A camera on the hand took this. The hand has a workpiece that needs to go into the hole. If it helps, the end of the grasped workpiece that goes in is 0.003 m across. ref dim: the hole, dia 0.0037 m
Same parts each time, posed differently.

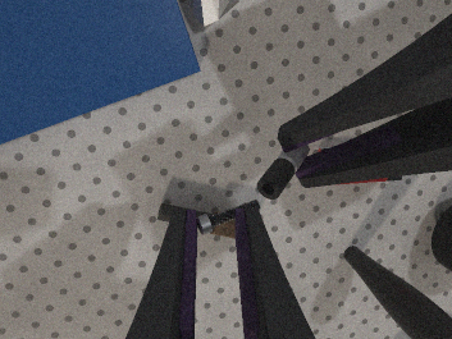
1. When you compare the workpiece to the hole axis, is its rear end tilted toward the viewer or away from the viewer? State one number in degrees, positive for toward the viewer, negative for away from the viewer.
-17

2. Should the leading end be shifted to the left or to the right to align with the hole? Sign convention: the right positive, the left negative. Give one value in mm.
0

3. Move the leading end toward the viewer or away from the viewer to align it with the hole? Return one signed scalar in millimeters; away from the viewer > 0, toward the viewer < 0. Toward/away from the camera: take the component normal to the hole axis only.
0
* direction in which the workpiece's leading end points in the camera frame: [0.93, -0.27, 0.25]

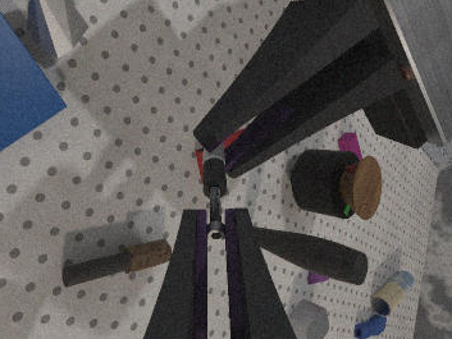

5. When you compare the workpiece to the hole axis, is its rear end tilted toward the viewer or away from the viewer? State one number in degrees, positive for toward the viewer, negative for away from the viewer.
0

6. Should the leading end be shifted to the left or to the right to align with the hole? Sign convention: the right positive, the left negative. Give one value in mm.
0

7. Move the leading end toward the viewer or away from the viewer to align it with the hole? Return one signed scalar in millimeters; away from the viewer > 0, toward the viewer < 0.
0
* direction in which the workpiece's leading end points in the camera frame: [0.01, -0.52, 0.86]

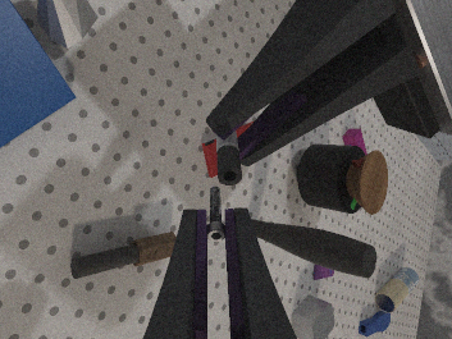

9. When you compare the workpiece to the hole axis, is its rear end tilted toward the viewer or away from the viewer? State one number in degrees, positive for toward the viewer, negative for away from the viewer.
-1

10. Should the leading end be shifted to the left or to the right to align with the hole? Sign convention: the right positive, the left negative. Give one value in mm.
4

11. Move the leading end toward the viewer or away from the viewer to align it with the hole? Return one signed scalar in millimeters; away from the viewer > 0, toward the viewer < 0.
-3
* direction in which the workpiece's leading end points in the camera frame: [0.02, -0.53, 0.85]
